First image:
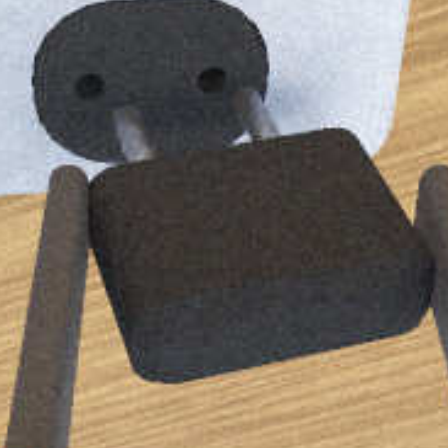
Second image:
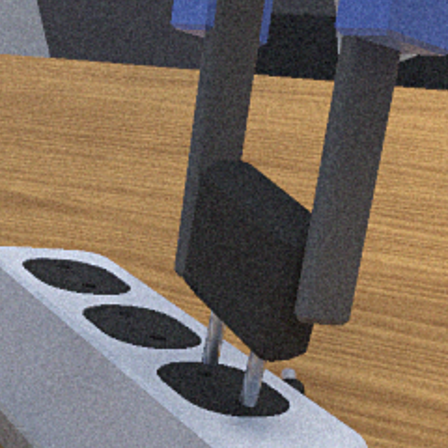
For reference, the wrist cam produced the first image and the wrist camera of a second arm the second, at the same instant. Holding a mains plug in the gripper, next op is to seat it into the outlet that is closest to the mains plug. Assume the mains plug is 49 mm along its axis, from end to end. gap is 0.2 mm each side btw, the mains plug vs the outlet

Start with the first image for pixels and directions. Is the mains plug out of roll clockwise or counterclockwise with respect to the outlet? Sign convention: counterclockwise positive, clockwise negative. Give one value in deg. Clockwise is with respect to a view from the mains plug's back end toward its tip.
1
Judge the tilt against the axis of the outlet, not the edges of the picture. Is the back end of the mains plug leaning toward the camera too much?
No
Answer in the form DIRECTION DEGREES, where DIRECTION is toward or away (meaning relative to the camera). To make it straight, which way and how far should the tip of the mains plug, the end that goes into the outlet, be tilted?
away 6
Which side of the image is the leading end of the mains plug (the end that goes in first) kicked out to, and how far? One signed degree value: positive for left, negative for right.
8°
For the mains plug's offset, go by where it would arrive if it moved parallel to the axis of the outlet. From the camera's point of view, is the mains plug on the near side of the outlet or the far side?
The far side.
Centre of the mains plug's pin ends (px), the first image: [184, 105]
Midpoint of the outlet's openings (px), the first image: [151, 83]
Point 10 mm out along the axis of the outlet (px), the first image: [158, 119]
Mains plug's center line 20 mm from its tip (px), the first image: [224, 188]
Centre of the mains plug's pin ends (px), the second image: [228, 382]
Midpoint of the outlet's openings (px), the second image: [223, 387]
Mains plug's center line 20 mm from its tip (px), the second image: [243, 310]
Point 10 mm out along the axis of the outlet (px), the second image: [230, 350]
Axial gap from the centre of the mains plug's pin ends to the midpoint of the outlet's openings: 3 mm
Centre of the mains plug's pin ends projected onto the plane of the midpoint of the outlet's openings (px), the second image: [225, 395]
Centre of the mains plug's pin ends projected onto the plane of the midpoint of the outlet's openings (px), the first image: [182, 93]
